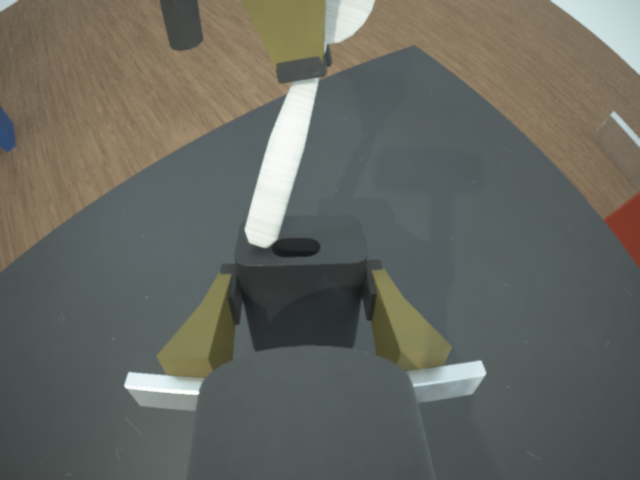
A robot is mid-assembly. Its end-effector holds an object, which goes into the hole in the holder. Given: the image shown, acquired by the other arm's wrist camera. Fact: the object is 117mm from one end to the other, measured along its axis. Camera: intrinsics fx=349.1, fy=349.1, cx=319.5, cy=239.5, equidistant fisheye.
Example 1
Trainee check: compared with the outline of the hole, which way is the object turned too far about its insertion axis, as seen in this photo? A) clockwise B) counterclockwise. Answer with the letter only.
A

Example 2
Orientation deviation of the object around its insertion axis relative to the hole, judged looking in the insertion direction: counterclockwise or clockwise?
clockwise

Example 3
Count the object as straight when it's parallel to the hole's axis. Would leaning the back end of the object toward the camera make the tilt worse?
No

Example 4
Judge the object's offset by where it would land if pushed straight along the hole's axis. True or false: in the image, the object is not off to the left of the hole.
False

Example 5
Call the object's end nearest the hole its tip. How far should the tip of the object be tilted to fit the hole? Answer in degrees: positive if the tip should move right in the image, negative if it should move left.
+19°
